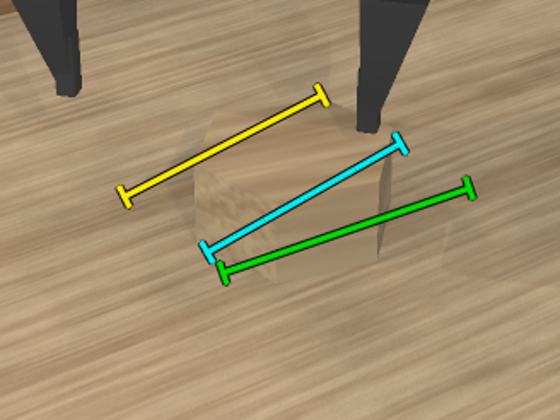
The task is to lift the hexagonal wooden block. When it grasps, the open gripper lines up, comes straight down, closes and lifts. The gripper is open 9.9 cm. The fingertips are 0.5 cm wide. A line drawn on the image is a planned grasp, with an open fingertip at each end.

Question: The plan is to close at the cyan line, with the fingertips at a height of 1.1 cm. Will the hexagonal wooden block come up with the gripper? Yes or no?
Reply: Yes
